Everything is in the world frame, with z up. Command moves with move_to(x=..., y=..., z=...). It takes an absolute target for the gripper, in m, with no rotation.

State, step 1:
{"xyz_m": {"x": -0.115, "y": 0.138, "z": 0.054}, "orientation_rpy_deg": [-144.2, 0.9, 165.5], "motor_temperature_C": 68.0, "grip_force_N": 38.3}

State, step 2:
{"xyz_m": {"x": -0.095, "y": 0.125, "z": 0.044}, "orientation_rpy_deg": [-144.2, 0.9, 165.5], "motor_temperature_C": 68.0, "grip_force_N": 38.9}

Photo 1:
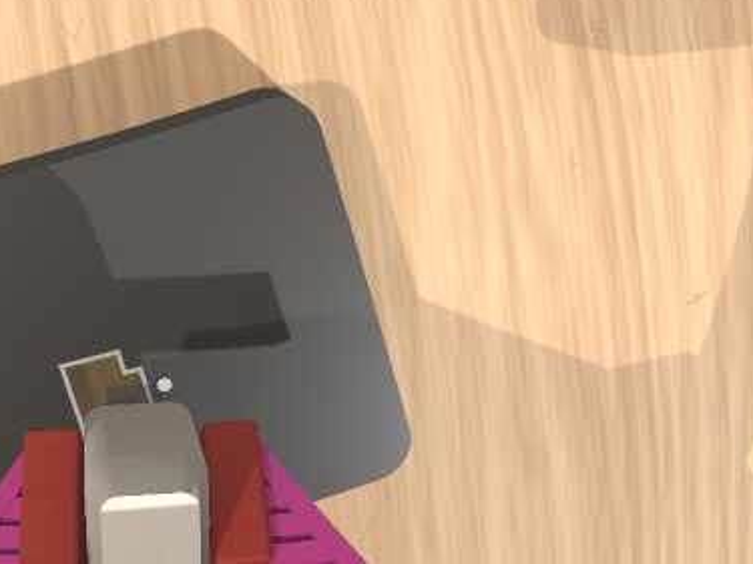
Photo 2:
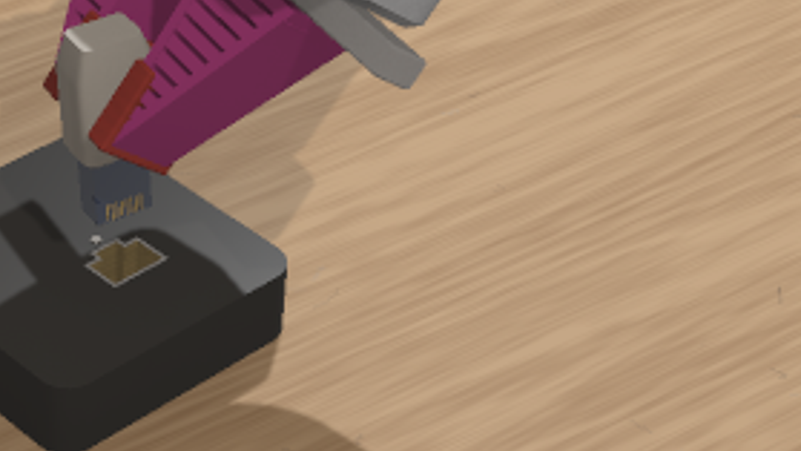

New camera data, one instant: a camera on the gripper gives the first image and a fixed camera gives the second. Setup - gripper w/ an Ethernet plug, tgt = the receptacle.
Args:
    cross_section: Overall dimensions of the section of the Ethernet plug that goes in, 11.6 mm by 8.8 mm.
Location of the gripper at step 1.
{"x": -0.115, "y": 0.138, "z": 0.054}
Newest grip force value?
38.9 N
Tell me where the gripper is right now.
{"x": -0.095, "y": 0.125, "z": 0.044}
